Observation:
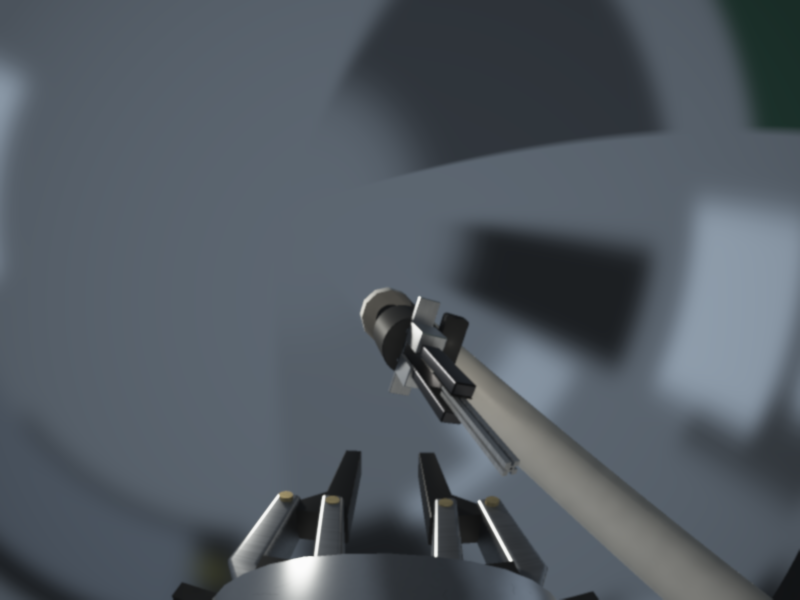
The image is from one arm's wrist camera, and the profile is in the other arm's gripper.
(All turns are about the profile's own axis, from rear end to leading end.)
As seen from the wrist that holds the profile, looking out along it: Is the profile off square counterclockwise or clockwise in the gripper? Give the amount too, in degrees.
Clockwise, 11.8 degrees
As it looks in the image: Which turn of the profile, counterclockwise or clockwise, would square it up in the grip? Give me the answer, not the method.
Clockwise
